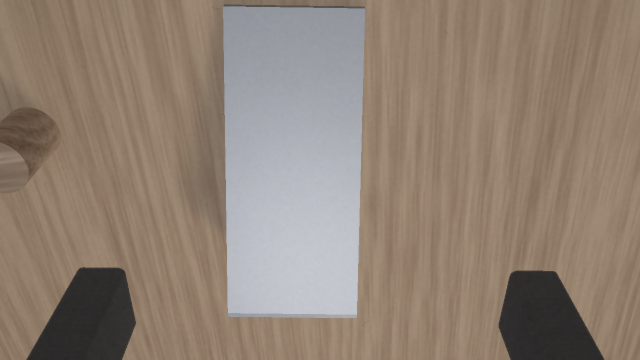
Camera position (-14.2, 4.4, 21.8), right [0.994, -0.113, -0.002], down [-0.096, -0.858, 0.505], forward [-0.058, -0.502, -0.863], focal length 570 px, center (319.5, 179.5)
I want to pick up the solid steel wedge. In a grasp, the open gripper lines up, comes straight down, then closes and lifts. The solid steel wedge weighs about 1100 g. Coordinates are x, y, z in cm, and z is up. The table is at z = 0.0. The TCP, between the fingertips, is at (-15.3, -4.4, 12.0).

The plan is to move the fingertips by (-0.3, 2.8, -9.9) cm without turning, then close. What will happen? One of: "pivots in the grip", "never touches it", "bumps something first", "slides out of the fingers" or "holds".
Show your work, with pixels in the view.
Open fingertips: (181, 44) and (420, 46)
Their height above the table: 2.1 cm
Way in: clear.
Between the pads: nothing. They close 1.2 cm short of it.
Answer: never touches it

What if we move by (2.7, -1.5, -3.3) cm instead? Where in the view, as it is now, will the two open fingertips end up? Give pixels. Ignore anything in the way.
(272, 250) and (566, 252)

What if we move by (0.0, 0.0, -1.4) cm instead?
(147, 259) and (487, 261)
